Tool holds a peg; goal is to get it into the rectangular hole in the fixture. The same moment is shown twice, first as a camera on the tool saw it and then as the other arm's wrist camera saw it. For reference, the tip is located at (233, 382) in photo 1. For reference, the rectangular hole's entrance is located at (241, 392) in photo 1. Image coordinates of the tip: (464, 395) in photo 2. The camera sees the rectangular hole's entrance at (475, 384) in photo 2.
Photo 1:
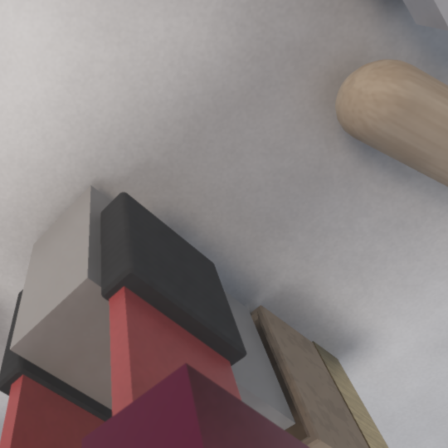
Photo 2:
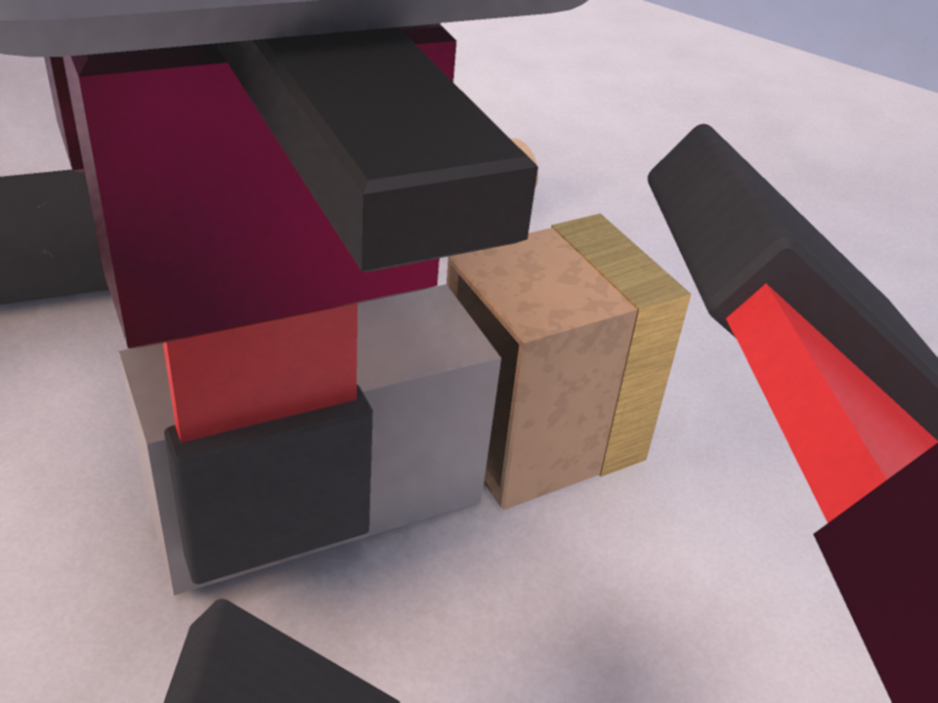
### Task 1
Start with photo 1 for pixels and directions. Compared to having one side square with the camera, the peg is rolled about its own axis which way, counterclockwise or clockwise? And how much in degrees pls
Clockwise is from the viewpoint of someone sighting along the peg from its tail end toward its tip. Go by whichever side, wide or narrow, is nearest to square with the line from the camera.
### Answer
clockwise, 31°
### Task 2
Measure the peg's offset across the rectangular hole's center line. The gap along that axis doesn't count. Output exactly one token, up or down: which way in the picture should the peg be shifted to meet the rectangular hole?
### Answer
down
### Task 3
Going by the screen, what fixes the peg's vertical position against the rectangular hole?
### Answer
Bring it lower
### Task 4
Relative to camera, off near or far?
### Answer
Far
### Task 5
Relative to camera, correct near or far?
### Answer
Near
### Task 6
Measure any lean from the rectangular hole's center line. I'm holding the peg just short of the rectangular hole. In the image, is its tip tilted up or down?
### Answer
Down
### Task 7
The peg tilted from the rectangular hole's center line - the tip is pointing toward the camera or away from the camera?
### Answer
away
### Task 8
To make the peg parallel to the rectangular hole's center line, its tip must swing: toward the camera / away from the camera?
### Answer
toward
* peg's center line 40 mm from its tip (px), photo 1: (93, 284)
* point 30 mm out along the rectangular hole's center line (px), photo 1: (135, 324)
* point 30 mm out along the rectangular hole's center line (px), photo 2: (296, 439)
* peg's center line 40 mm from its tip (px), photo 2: (213, 459)
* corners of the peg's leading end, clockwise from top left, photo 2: (446, 284), (501, 358), (481, 502), (434, 425)
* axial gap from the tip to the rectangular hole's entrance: 2 mm
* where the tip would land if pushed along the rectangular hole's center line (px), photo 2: (474, 392)
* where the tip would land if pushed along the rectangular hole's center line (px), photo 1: (239, 386)
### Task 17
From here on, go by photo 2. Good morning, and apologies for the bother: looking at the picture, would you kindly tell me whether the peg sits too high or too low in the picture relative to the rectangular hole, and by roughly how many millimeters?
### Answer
Too low, by 1 mm
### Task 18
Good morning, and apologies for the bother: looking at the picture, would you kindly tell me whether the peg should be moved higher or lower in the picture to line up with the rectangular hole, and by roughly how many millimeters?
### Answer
Higher, by 1 mm
